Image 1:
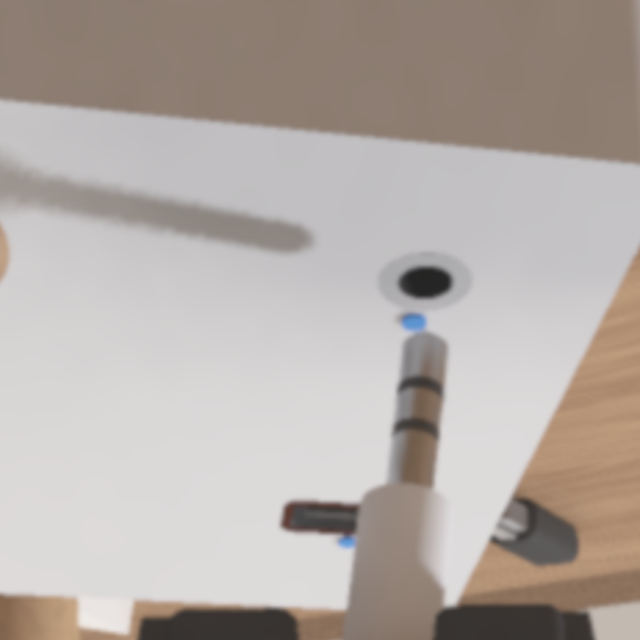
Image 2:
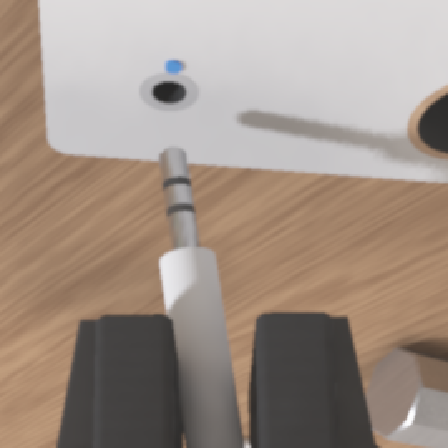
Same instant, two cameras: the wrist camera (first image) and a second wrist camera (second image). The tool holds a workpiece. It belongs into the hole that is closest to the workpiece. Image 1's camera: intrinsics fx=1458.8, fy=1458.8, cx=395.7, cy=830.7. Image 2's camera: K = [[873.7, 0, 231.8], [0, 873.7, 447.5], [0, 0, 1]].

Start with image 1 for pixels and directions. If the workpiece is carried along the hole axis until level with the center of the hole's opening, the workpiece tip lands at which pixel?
(424, 263)
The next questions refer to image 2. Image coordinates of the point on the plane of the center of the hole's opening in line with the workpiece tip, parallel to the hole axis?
(171, 104)
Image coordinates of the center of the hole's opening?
(169, 92)
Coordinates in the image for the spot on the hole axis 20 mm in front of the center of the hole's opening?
(169, 242)
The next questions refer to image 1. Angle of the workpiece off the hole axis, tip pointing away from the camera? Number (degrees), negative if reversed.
+4
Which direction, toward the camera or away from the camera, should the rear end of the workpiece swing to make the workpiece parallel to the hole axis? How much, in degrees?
Away, 4°
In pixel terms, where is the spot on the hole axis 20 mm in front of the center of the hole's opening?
(432, 521)
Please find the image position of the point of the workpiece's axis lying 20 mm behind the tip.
(398, 584)
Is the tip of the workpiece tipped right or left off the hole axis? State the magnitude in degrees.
Right, 7°
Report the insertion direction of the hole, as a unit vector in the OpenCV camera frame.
[-0.02, -0.97, 0.25]
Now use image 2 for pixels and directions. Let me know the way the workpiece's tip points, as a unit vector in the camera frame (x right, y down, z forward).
[-0.15, -0.97, 0.18]
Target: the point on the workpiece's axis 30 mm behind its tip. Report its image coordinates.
(206, 387)
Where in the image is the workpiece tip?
(171, 152)
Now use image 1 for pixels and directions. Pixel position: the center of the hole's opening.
(425, 282)
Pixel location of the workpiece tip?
(426, 342)
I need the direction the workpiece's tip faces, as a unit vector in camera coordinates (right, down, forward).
[0.10, -0.95, 0.31]
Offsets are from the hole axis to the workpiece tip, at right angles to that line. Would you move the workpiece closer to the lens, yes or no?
No
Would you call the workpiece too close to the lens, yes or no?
Yes
